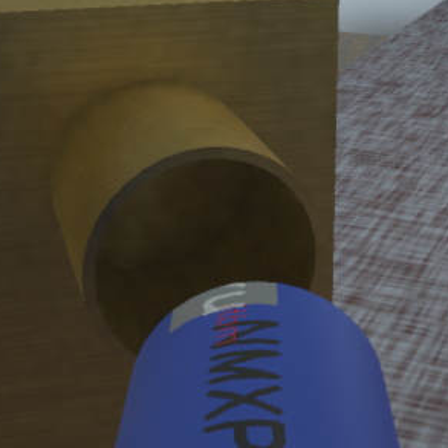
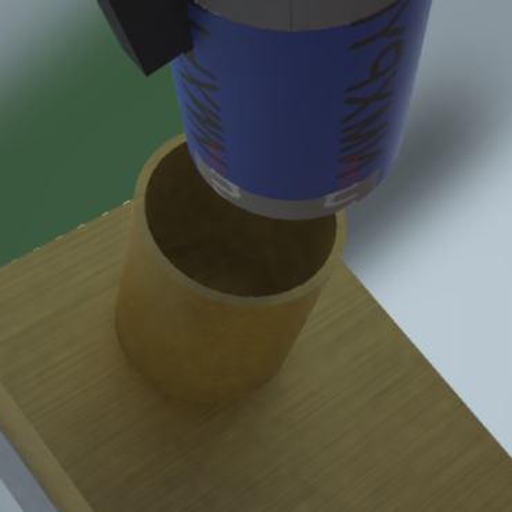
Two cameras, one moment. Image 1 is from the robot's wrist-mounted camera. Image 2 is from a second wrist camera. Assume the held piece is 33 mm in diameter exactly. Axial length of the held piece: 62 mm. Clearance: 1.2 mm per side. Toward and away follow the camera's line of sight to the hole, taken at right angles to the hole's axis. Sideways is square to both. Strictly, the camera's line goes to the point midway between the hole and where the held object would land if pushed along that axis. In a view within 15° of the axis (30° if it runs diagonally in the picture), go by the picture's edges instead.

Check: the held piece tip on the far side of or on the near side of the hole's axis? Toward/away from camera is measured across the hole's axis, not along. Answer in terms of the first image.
far side

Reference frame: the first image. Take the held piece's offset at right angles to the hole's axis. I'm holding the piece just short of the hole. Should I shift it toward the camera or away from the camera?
I should shift it toward the camera.

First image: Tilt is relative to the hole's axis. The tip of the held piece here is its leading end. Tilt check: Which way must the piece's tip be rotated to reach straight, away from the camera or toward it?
The tip must be rotated 9° toward the camera.

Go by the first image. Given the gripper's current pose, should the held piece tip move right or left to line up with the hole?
right

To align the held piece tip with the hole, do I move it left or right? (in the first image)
right

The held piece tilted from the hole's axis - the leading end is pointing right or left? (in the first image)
right

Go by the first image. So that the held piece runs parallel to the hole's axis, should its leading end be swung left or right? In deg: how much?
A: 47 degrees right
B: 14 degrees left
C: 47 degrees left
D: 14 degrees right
B

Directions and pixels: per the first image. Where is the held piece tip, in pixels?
(257, 399)

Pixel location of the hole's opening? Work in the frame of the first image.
(208, 267)

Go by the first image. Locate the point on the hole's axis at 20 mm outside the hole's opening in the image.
(243, 325)

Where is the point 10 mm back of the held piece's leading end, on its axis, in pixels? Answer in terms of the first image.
(257, 442)

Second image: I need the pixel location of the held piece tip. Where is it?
(294, 120)

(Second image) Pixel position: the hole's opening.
(242, 211)

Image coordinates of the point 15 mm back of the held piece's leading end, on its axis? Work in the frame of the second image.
(294, 64)

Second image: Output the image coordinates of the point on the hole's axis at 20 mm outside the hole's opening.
(266, 143)

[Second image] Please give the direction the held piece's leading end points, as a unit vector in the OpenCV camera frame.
[0.01, 0.31, 0.95]

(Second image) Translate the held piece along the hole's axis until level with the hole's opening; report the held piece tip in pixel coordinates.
(252, 233)

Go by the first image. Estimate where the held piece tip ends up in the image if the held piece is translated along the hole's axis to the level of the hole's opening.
(199, 295)

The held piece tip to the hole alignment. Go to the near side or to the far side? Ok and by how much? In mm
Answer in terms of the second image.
4 mm to the far side
